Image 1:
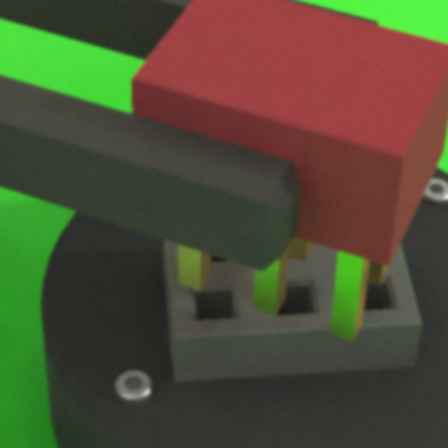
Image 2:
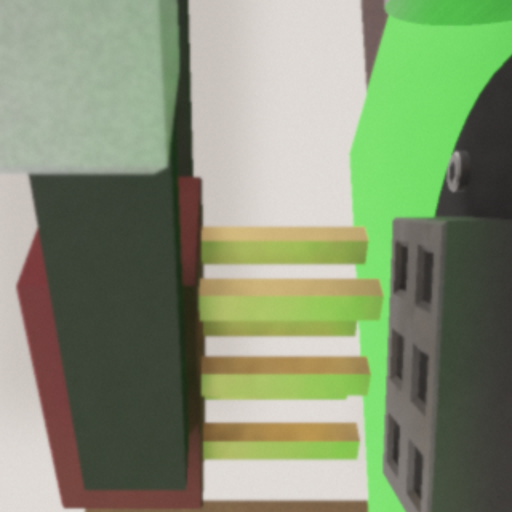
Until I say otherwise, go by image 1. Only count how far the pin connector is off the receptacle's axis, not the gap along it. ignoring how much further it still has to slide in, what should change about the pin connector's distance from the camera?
make it farther

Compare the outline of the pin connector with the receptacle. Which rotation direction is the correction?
Counterclockwise

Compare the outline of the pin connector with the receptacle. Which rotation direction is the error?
Clockwise
